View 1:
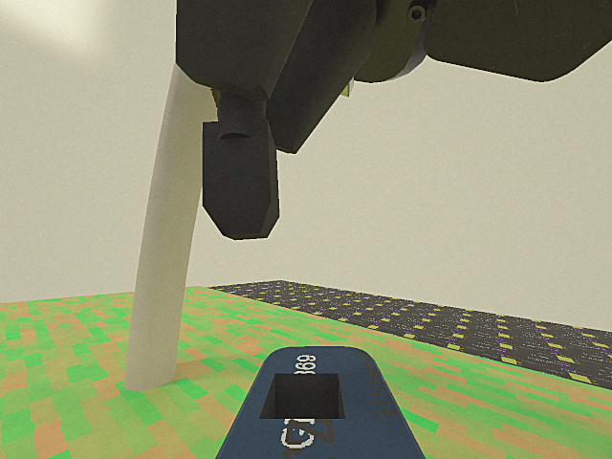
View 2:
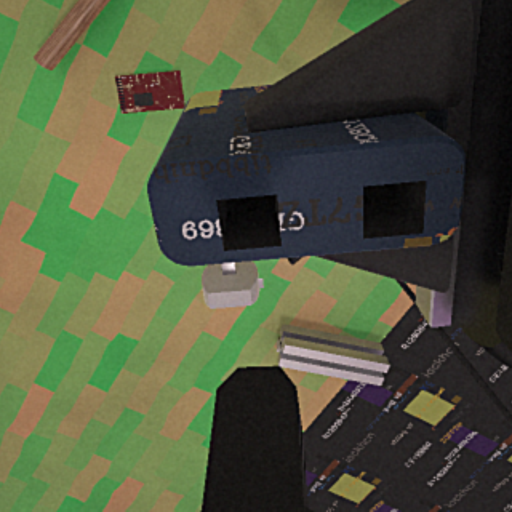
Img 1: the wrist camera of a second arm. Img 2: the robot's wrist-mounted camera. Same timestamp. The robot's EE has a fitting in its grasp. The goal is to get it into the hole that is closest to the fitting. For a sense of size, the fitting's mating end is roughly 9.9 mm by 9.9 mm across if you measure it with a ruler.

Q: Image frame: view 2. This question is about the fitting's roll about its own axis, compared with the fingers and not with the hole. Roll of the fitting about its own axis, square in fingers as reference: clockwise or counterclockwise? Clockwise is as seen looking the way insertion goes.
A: counterclockwise
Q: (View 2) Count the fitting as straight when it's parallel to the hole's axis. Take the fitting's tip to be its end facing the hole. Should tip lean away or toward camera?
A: away
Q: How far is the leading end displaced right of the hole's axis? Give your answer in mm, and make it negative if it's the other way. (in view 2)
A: +1
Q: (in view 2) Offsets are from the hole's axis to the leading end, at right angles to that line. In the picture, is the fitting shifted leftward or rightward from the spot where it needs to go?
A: It's shifted rightward.
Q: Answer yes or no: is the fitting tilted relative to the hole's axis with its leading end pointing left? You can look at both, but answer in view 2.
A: no
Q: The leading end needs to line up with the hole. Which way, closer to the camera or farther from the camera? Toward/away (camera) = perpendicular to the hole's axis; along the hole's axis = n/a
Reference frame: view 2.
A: closer
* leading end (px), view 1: (246, 236)
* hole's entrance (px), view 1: (304, 392)
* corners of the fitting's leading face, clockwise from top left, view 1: (222, 235), (260, 233), (267, 238), (234, 240)
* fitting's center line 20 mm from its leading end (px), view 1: (243, 125)
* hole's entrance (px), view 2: (249, 223)
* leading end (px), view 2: (261, 380)
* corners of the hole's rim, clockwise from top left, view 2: (216, 200), (277, 194), (281, 246), (223, 251)
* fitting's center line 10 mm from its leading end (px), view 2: (260, 467)
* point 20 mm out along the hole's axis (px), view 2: (252, 303)
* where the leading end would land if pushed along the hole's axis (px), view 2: (255, 264)
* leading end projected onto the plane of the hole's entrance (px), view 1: (243, 393)
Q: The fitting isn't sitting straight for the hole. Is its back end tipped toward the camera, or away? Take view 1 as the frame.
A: Away
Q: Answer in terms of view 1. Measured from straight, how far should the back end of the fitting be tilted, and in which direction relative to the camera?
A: 5°, toward the camera
